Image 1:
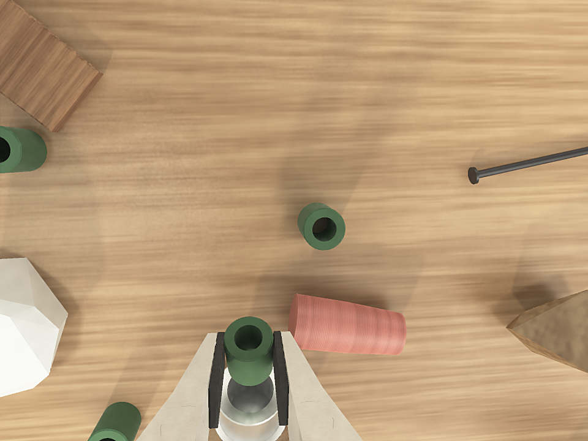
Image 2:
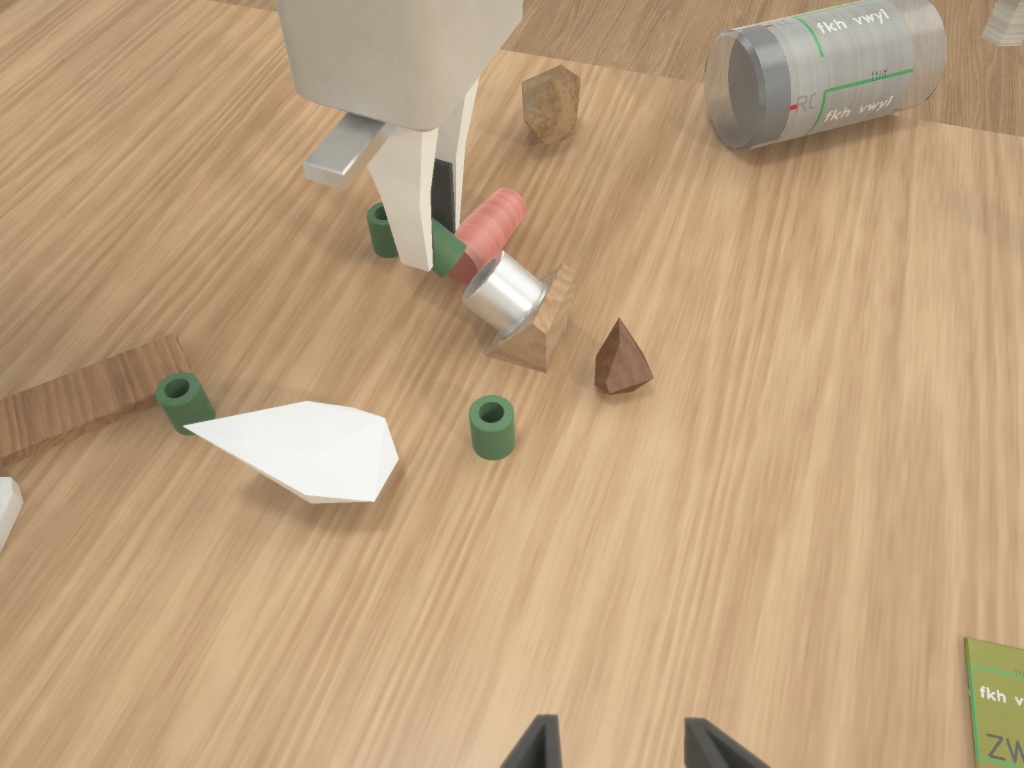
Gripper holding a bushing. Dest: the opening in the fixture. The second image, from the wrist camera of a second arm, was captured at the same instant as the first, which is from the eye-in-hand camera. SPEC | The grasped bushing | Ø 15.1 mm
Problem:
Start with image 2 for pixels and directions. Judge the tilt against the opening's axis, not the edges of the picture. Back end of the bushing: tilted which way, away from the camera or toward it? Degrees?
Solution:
Toward the camera, 2°

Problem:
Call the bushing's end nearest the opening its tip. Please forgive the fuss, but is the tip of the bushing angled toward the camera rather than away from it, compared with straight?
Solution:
No

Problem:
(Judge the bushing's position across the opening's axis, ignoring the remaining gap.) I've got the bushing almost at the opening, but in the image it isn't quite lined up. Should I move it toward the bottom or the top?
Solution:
top

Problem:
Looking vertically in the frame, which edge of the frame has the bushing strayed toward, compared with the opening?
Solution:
The bottom edge

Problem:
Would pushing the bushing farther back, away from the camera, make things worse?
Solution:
Yes

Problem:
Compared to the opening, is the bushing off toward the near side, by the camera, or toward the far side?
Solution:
Toward the far side, 3.0 mm.

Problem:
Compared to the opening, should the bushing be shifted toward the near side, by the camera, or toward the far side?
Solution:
Toward the near side, 3.0 mm.
